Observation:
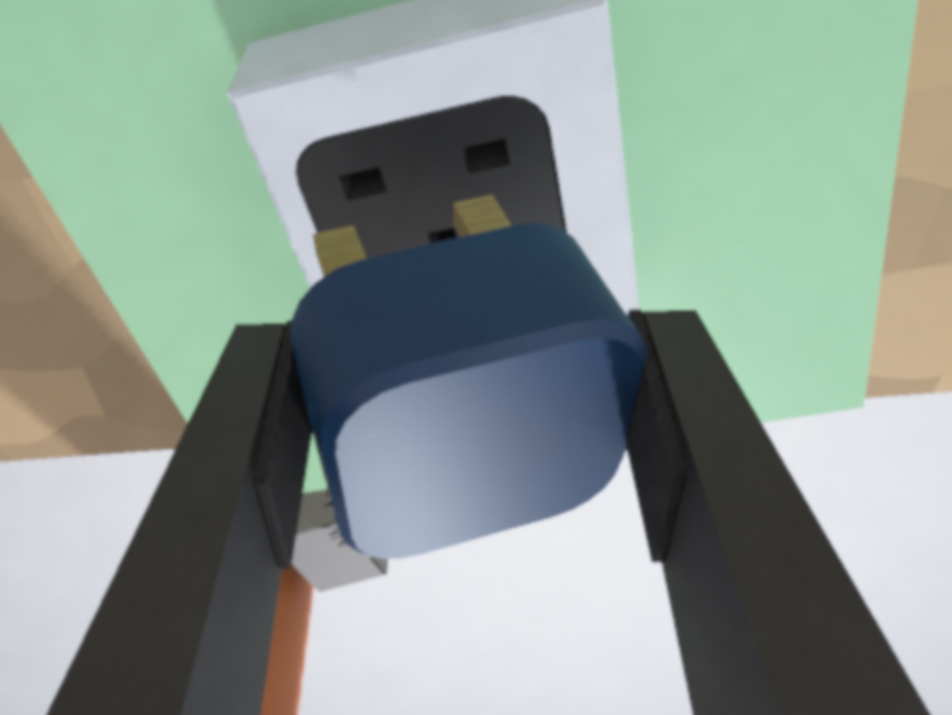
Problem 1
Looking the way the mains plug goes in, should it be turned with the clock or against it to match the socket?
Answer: Against it
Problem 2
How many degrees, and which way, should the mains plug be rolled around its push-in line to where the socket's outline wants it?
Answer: 11.2° counterclockwise.
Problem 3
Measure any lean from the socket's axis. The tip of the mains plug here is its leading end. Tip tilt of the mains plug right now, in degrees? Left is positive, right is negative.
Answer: +17.8°
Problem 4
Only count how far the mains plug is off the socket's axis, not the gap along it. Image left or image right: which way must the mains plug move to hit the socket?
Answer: Image right
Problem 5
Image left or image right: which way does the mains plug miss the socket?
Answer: Image left
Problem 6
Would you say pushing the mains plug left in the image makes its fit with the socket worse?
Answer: Yes
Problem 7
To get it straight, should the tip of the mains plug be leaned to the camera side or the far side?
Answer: Lean it 4.4° to the far side.
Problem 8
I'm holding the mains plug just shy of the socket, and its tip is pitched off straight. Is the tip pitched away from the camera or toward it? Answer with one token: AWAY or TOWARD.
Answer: TOWARD
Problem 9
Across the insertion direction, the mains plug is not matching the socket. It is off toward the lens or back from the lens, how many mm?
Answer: Toward the lens, 2.1 mm.
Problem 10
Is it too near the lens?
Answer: Yes
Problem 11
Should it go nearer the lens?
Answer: No
